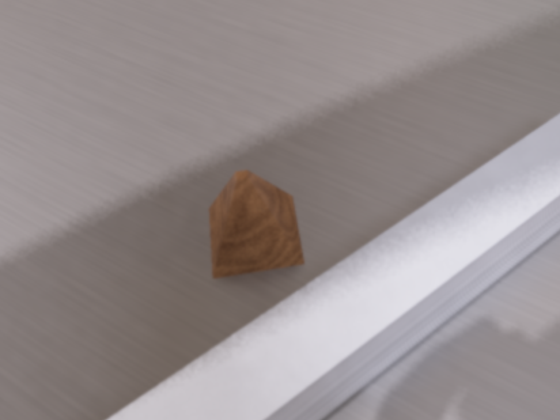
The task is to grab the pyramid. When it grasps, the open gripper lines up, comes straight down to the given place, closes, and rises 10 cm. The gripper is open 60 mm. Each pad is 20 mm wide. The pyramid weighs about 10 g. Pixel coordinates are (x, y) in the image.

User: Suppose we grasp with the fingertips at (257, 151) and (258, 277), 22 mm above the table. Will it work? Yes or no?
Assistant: Yes
